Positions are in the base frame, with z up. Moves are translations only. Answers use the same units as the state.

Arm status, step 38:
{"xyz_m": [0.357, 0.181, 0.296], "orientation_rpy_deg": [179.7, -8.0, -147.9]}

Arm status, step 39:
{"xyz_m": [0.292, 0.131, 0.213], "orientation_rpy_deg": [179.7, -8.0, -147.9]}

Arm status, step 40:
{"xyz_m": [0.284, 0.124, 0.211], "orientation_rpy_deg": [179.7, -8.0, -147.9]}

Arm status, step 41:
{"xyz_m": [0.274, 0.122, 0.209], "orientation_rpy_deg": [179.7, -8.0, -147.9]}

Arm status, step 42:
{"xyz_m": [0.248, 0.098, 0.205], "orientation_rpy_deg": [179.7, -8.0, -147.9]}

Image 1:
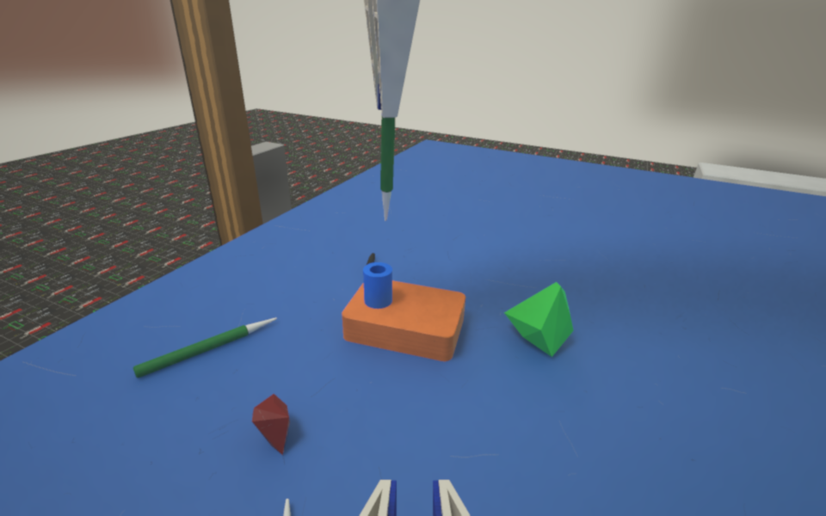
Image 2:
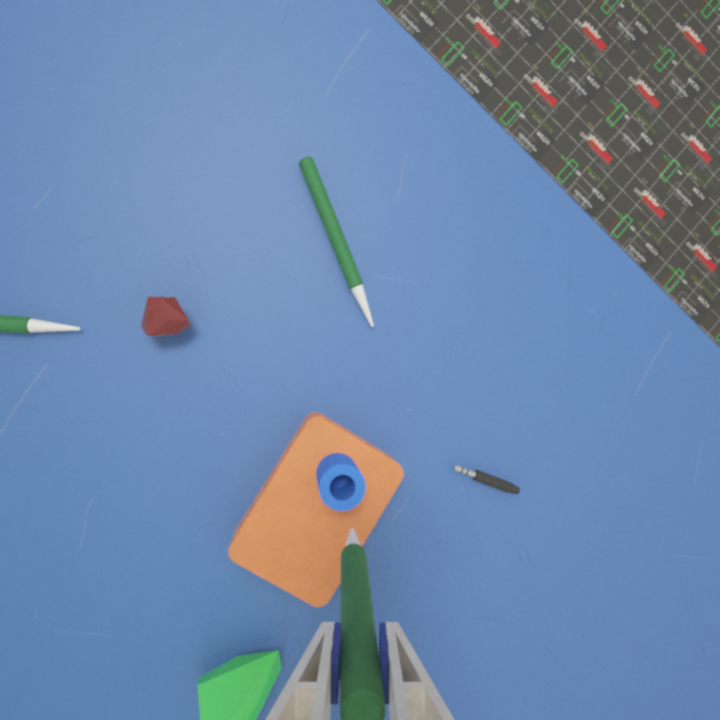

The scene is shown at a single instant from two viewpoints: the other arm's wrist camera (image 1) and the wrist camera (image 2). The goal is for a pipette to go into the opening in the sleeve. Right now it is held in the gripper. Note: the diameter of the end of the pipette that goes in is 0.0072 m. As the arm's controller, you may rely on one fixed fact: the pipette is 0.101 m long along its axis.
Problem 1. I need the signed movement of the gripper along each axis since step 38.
[-0.109, -0.083, -0.091]
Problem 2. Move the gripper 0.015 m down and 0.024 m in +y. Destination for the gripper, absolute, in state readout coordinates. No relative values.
[0.248, 0.122, 0.190]
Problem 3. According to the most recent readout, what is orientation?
[179.7, -8.0, -147.9]
